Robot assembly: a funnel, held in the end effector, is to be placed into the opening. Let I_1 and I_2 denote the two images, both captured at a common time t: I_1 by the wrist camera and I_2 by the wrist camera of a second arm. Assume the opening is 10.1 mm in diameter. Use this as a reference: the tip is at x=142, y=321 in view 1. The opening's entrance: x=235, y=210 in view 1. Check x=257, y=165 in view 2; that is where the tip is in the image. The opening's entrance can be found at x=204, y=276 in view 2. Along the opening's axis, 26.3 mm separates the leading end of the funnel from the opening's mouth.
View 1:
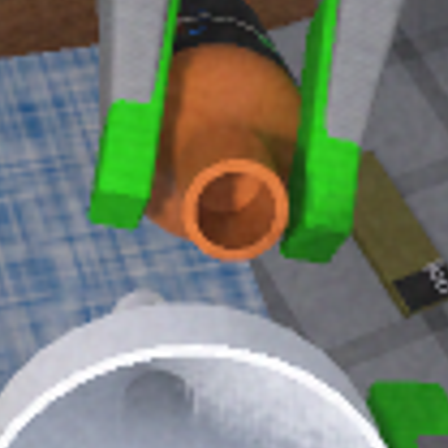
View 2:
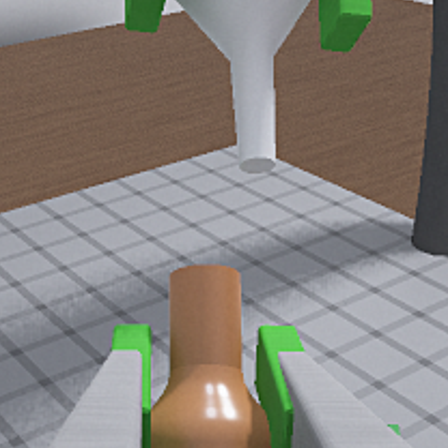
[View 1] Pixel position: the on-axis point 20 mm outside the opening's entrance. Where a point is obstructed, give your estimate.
x=250, y=259

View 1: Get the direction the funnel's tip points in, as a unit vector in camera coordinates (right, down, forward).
[0.00, -0.38, 0.92]

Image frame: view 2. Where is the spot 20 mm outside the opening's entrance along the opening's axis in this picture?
x=203, y=177

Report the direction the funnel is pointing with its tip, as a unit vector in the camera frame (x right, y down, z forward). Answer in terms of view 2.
[0.02, 0.97, -0.24]

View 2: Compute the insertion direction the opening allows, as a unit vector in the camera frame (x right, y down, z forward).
[-0.01, 0.97, -0.24]

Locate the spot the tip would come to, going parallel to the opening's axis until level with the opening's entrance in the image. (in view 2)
x=260, y=289

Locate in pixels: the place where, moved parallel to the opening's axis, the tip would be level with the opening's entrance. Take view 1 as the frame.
x=135, y=251

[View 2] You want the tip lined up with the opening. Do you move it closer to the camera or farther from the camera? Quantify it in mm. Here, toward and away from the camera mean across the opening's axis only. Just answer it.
closer, 8.5 mm

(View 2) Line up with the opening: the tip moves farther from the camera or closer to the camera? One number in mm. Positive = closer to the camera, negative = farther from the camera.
8.5

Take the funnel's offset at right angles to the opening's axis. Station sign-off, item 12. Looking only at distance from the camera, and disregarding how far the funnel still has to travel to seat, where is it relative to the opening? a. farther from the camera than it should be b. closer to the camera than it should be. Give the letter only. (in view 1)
a

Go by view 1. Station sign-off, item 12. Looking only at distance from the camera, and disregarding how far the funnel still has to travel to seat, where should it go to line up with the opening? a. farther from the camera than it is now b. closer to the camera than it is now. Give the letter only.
b
